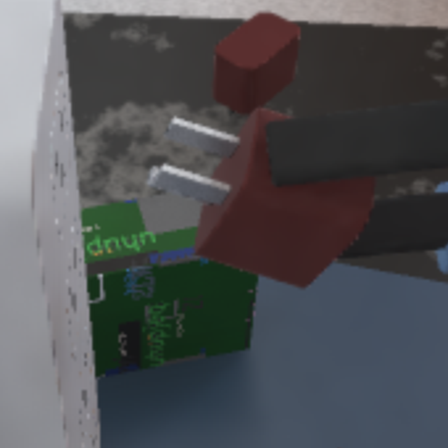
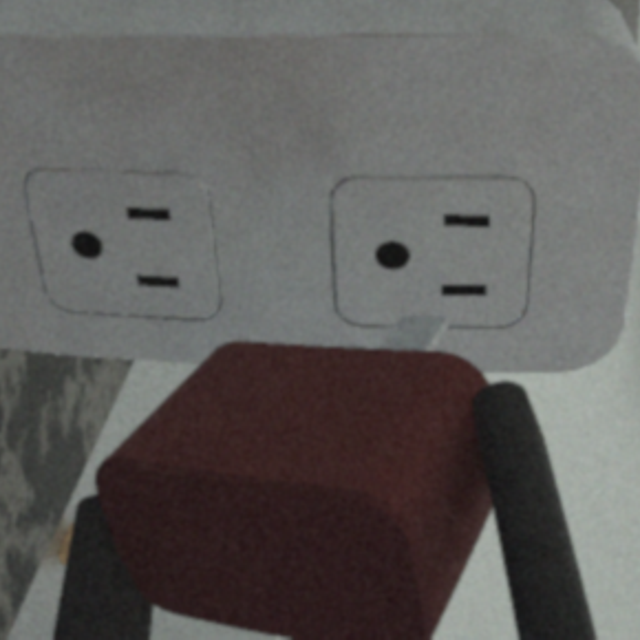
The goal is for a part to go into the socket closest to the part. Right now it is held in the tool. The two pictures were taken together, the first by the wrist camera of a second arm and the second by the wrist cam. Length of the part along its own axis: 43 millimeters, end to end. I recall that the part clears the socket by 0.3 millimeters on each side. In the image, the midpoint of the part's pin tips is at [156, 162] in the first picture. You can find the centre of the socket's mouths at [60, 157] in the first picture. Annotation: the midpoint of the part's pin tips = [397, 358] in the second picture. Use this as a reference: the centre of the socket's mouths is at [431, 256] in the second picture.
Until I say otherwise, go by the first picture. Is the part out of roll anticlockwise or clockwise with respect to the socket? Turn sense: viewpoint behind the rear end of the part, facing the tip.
anticlockwise

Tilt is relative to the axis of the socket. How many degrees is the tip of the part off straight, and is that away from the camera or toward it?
8°, toward the camera

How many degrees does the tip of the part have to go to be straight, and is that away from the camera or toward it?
8°, away from the camera
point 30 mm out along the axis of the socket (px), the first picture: [197, 158]
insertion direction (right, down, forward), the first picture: [-0.99, -0.02, 0.13]

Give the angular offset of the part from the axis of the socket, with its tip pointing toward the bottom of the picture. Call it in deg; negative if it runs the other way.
-17

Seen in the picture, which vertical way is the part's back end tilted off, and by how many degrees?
Down, 17°

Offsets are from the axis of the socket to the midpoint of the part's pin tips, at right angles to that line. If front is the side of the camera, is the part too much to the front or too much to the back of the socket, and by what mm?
Too much to the back, 5.2 mm.

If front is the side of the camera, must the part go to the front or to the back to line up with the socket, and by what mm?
To the front, 5.2 mm.
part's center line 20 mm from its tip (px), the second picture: [339, 442]
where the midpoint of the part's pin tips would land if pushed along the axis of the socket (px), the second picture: [402, 271]
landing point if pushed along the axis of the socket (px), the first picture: [63, 161]
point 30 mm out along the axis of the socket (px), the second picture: [428, 387]
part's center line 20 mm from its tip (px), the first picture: [241, 188]

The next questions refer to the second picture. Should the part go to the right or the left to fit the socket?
It should go to the right.

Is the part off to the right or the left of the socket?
It's off to the left.
